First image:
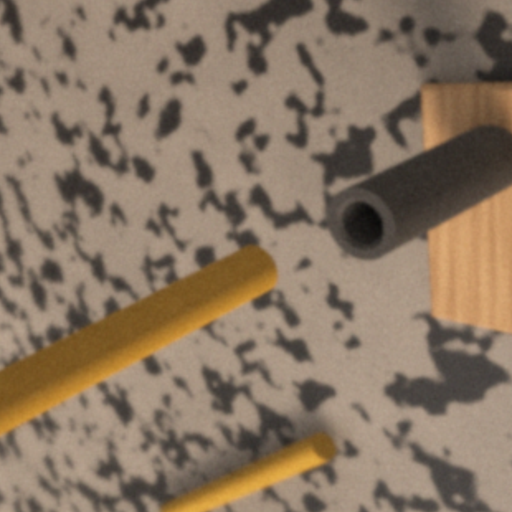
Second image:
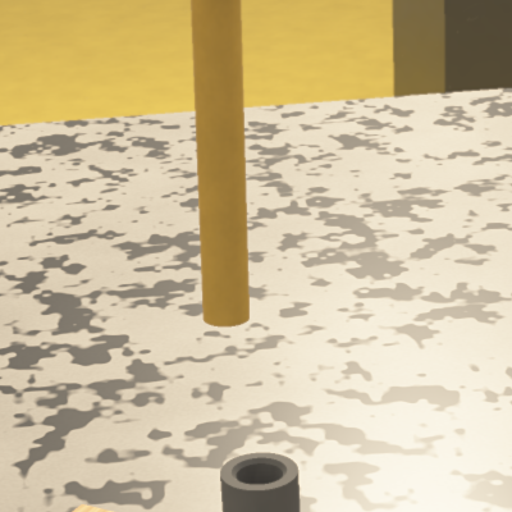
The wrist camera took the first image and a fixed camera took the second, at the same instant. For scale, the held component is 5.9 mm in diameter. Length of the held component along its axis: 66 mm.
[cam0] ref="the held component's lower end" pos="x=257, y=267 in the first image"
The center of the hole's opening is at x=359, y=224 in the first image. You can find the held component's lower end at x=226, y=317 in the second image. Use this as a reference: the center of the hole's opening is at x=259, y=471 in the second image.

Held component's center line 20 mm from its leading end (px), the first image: x=132, y=333
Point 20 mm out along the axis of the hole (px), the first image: x=258, y=275
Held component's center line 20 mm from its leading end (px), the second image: x=221, y=165
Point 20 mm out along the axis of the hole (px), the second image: x=251, y=330
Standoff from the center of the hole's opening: 22.3 mm
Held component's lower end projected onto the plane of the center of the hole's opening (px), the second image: x=235, y=475
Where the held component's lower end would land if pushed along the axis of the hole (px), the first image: x=373, y=209

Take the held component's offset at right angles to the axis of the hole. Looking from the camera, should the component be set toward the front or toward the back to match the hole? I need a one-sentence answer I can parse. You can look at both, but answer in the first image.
It should be set toward the back.

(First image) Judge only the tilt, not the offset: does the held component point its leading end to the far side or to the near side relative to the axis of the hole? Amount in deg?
1° to the near side

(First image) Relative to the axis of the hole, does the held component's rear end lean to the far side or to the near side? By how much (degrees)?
1° to the far side

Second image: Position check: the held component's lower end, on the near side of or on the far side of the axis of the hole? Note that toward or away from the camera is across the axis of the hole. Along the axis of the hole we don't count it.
Near side
